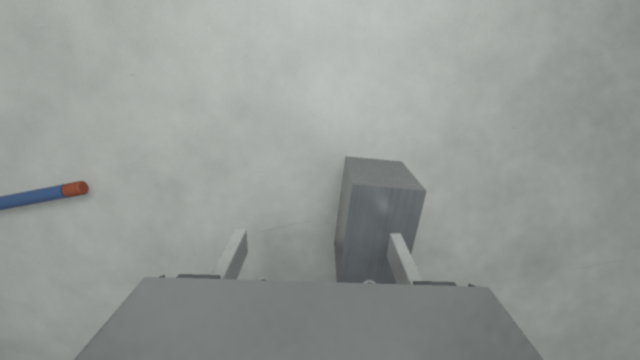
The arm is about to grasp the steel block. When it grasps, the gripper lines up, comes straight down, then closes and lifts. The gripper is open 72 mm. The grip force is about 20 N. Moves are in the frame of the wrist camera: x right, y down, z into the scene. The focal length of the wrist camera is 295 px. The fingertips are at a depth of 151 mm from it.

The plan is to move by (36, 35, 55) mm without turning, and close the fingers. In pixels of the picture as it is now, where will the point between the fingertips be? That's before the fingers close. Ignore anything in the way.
(369, 276)

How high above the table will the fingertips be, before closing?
24 mm

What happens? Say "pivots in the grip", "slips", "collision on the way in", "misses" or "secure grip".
misses
